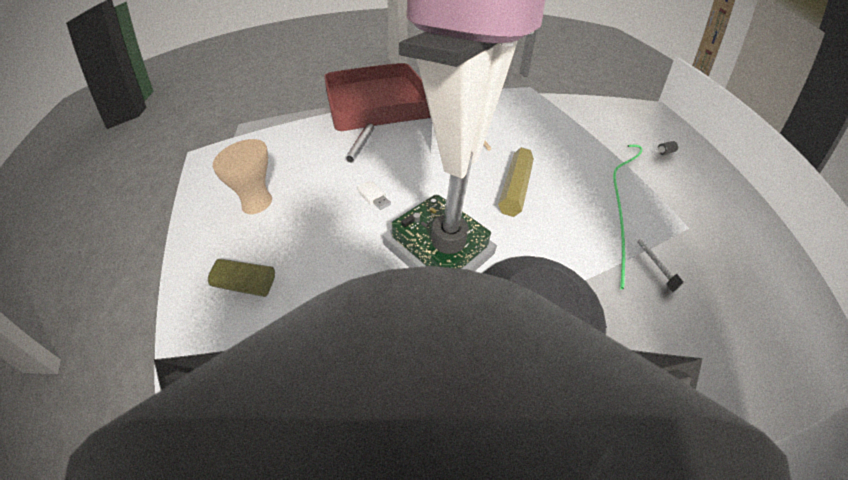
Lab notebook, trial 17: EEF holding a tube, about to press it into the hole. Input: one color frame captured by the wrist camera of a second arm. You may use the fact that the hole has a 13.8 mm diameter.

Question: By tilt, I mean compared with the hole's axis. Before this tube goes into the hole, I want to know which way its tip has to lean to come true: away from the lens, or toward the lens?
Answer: Toward the lens

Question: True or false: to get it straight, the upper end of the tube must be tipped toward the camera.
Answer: False
